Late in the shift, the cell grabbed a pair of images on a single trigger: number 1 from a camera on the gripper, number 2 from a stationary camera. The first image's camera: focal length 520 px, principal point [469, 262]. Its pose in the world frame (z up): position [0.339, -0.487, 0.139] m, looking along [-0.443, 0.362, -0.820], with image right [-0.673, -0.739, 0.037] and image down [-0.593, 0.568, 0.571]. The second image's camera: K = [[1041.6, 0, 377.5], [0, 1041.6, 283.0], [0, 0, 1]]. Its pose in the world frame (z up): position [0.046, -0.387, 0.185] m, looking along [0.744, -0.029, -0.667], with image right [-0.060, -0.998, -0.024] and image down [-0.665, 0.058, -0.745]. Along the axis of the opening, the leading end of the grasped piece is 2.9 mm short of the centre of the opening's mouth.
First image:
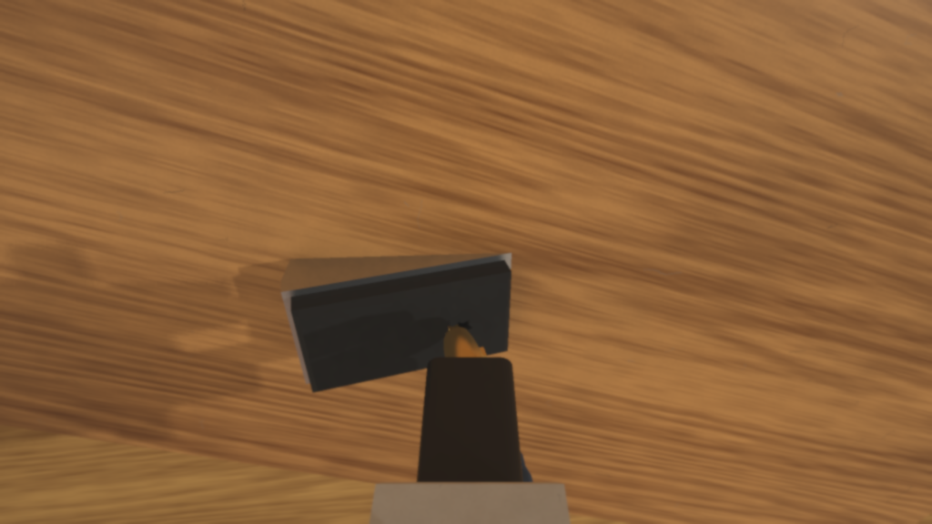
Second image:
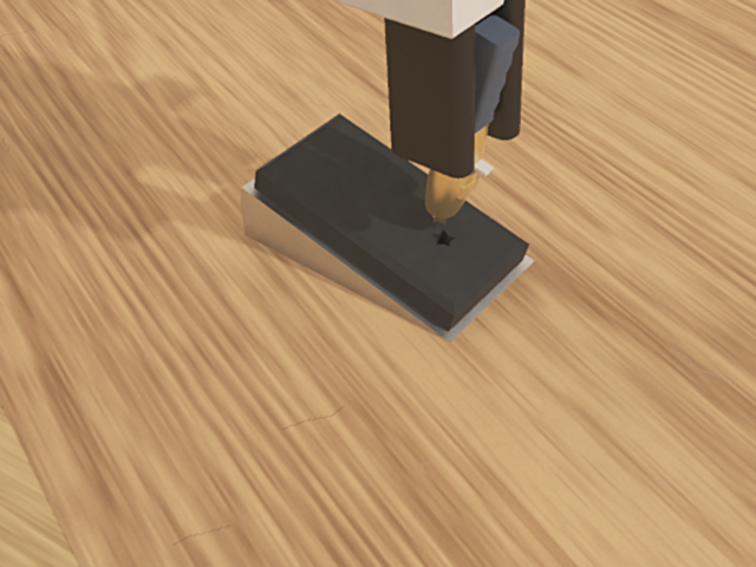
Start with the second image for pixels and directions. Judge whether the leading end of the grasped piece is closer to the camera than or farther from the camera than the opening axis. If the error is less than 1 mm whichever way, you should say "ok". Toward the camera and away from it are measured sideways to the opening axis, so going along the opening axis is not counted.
farther

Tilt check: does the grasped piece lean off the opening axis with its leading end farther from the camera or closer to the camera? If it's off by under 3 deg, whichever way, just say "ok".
ok

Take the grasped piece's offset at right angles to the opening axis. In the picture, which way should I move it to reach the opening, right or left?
right

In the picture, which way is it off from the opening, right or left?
left
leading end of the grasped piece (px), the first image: [453, 329]
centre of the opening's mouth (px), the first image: [463, 327]
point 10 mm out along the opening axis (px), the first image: [472, 348]
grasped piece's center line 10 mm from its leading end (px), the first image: [461, 351]
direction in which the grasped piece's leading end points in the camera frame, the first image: [-0.27, -0.54, 0.80]
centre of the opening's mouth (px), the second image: [443, 238]
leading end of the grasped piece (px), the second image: [438, 217]
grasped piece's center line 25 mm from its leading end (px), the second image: [460, 146]
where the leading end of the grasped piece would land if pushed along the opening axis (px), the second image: [436, 225]
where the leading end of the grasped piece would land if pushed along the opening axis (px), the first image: [450, 324]
